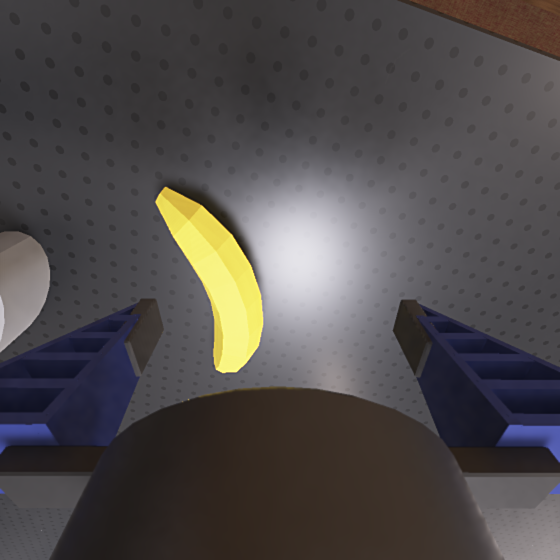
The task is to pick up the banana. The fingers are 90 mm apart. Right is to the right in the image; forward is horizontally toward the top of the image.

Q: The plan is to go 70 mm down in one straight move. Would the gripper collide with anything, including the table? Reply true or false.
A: true
